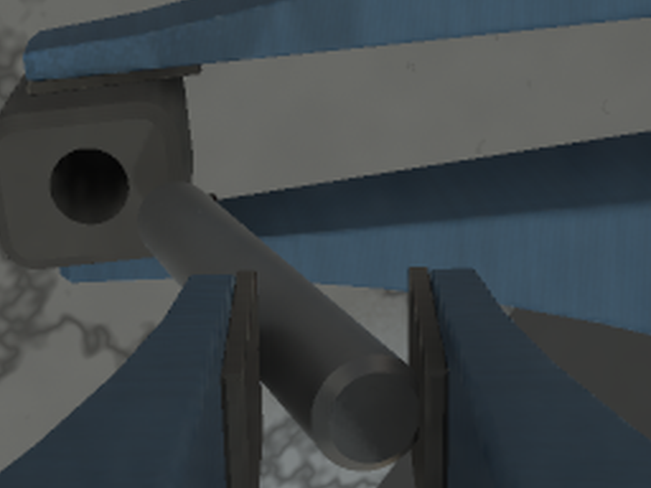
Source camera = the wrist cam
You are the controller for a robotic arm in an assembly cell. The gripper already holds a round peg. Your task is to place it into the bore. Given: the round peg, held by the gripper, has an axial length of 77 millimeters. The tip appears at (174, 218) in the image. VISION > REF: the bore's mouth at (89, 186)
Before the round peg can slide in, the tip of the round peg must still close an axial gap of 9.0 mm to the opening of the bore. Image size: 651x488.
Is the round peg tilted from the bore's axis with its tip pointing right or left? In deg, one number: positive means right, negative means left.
-13
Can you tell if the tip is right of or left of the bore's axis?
Right
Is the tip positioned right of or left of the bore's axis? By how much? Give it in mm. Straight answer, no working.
Right, 11.7 mm
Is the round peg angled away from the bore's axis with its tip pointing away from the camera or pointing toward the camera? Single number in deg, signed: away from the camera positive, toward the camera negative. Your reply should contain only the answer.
7
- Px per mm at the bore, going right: 7.5
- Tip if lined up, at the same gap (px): (83, 205)
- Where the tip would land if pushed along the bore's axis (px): (176, 199)
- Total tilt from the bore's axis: 15 degrees
